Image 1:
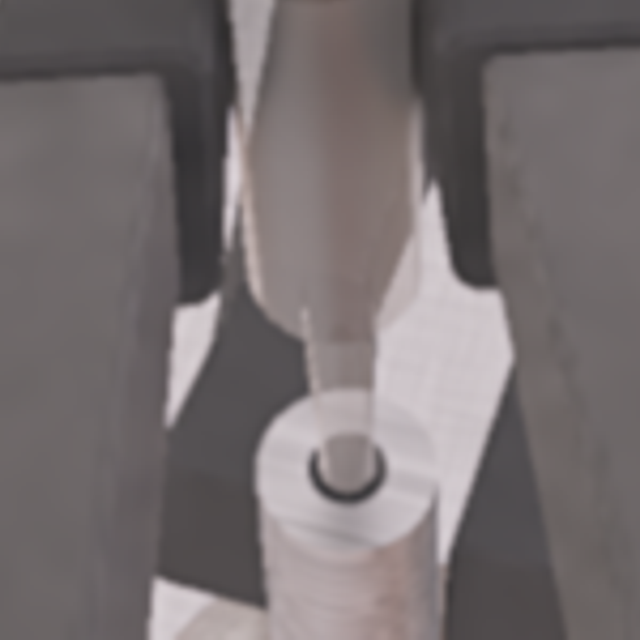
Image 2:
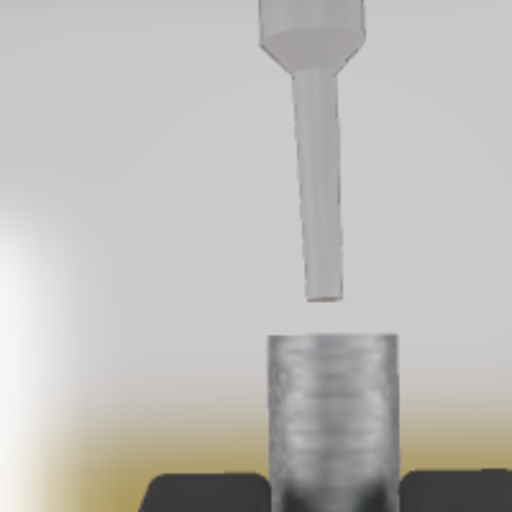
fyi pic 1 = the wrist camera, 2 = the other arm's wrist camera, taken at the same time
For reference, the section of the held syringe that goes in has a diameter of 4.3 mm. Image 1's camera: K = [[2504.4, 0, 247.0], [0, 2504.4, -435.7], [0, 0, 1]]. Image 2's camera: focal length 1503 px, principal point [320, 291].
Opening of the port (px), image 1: [347, 468]
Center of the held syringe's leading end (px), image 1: [347, 466]
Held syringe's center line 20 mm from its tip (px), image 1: [338, 303]
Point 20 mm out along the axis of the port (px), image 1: [337, 278]
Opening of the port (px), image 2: [332, 334]
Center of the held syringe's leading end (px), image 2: [325, 299]
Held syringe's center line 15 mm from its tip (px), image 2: [317, 140]
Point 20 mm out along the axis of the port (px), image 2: [329, 114]
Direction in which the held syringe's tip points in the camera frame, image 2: [0.05, 0.99, -0.13]
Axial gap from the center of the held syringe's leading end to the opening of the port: 3.2 mm
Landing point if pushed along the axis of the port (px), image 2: [325, 334]
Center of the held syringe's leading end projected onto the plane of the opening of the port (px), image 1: [348, 494]
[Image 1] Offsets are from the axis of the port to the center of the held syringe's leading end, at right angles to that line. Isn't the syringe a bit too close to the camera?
Yes
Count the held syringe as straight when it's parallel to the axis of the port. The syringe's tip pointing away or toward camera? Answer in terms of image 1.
away
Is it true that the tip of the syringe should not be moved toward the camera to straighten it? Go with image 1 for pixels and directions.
No
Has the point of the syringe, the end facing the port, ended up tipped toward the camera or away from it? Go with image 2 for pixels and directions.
Toward the camera
